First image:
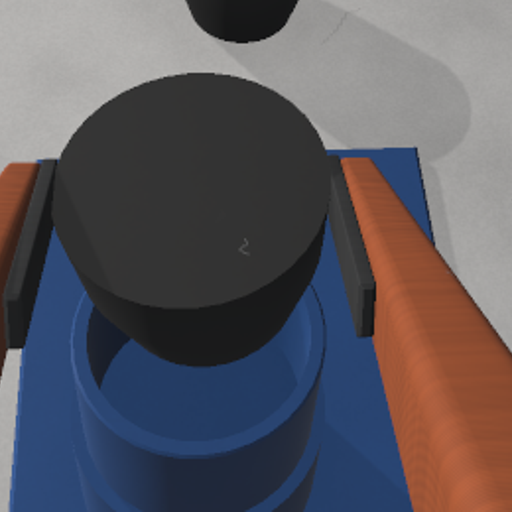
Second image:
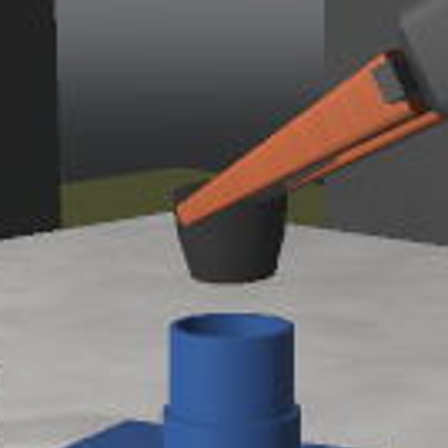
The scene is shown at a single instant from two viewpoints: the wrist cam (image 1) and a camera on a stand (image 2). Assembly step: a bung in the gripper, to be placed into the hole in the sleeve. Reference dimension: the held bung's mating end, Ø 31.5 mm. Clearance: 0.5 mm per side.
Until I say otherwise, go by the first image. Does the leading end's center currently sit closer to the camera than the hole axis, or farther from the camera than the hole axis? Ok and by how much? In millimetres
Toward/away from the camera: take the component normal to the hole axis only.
Closer, 0.2 mm
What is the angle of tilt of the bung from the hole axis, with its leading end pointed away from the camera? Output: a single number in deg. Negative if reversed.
+1
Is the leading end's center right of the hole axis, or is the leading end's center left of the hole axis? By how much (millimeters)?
Right, 1.0 mm
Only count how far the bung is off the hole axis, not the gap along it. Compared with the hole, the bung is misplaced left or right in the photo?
Right
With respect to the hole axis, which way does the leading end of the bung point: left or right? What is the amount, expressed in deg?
Right, 5°
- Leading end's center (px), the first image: (207, 280)
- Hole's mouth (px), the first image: (200, 332)
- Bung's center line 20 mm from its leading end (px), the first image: (194, 200)
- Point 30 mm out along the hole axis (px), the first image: (200, 219)
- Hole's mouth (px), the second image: (231, 325)
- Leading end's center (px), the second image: (233, 273)
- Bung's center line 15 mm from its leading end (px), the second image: (231, 222)
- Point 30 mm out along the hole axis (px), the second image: (230, 222)
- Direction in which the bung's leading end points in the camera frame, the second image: [0.03, 0.95, 0.32]
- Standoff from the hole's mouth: 15.2 mm
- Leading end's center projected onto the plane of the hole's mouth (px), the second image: (233, 324)
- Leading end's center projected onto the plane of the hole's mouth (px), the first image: (206, 332)
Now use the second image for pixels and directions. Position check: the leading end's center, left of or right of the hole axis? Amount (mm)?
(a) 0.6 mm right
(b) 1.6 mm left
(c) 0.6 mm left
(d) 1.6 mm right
a
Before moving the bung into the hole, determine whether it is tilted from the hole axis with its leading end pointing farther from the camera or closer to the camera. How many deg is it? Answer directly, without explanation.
Farther, 5°
